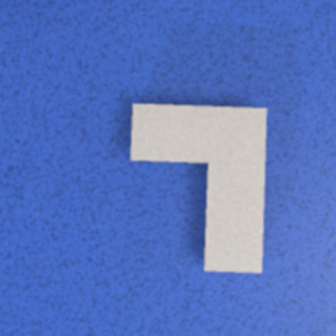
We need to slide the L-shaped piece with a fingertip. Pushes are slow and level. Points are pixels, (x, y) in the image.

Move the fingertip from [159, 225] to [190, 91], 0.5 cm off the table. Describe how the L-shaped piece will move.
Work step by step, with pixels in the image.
In the image, it goes mostly up.
The center of mass is at [214, 170].
The push's line passes left of the center of mass.
Pushing up, left of the center of mass, turns it clockwise.
Answer: It slides, and turns clockwise by about 50° (seen from above).
